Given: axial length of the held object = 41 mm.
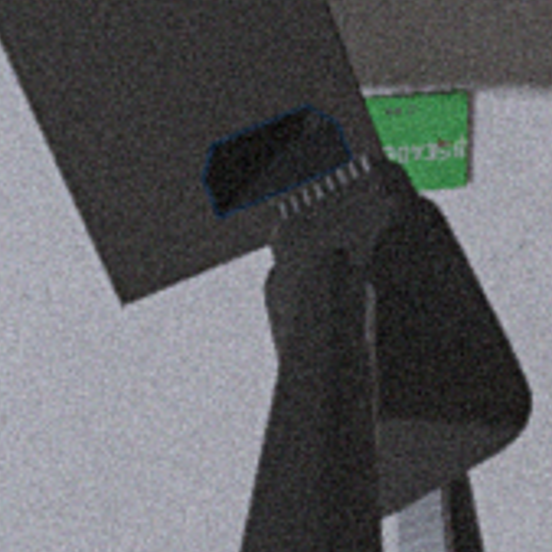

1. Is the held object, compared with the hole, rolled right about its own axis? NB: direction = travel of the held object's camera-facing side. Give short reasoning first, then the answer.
Across its leading end, its midline runs from (271, 245) to (405, 169)
Matched to the hole, that would run from (267, 237) to (409, 177)
So it's rolled about 8° left
Answer: no

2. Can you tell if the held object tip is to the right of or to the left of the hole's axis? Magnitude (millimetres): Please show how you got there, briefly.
Leading end at (338, 207), hole at (273, 157)
Gap along the axis ≈ 17.7 mm
Pushed straight in, it lands at (317, 145)
Its miss has a component of 45.6 px right
Scale that way ≈ 6.57 px/mm
Offset = 45.6 / 6.57 = 6.9 mm
Answer: 6.9 mm right

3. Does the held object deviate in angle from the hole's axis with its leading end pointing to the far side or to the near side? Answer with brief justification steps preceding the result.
If it were straight, the held object would be seen about 32° from end-on
It's seen about 35° from end-on
Its back end leans 35 - 32 = 3° to the far side, so its leading end points to the near side
Answer: near side
